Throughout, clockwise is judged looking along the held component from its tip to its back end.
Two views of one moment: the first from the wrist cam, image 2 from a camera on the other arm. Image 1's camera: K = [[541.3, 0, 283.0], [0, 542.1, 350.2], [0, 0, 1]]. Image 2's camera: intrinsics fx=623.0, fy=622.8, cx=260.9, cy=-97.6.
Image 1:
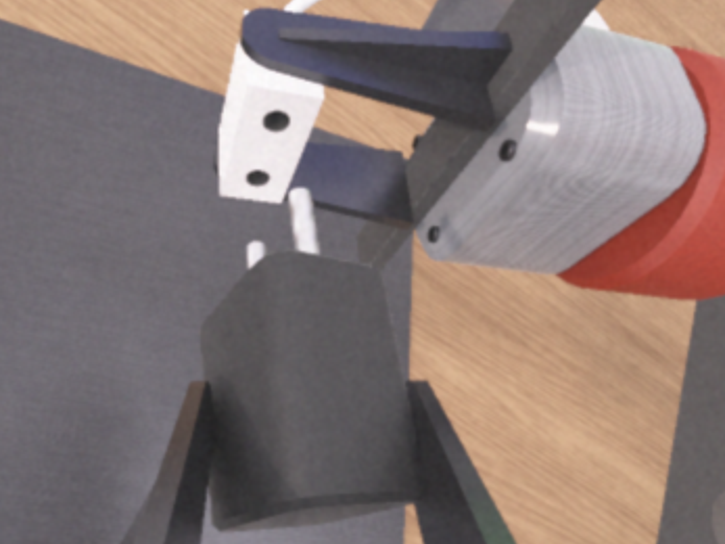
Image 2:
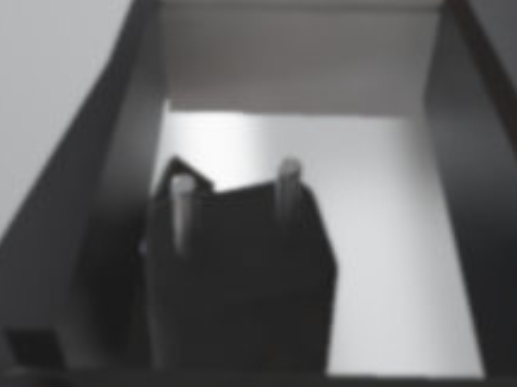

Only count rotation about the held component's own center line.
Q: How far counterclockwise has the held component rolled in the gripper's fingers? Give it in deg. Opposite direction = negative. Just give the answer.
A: 29
